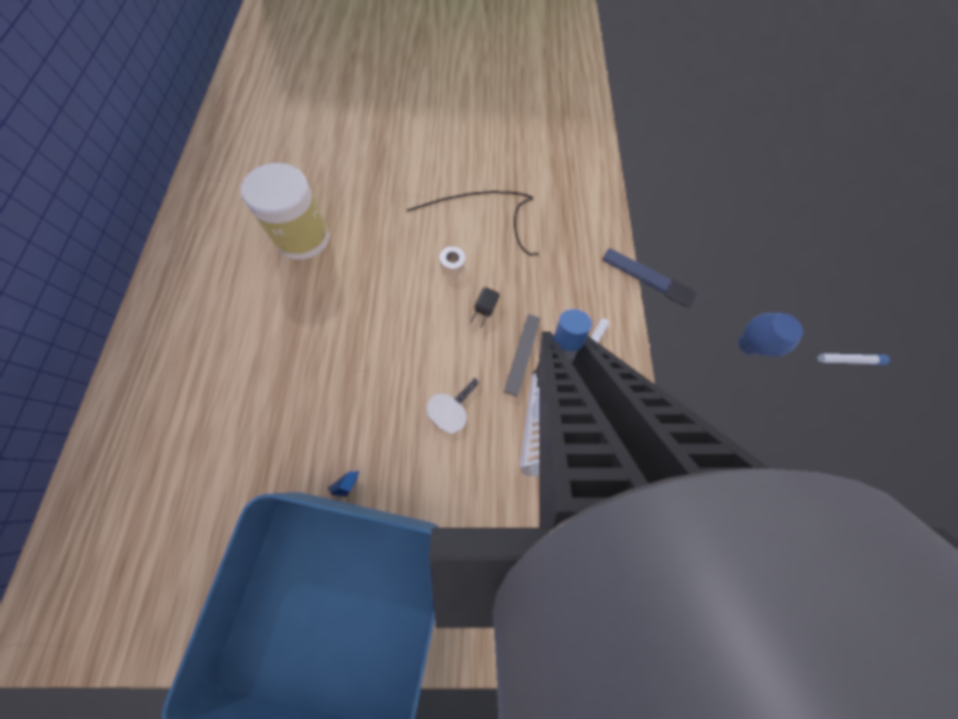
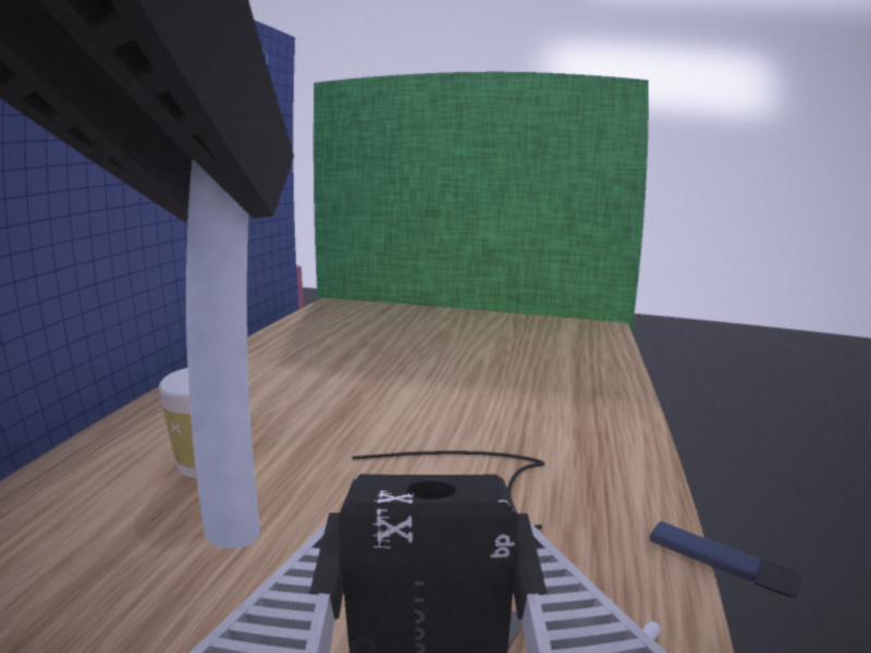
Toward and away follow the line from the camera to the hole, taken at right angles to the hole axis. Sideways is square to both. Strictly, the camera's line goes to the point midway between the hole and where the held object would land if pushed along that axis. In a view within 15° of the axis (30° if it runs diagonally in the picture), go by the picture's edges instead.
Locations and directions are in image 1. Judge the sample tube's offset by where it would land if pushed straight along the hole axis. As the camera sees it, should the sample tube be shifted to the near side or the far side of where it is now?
the far side
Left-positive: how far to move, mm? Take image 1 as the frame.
-7 mm
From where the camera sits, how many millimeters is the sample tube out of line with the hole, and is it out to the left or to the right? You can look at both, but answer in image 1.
7 mm, to the left
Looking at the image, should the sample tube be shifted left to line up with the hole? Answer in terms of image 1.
No
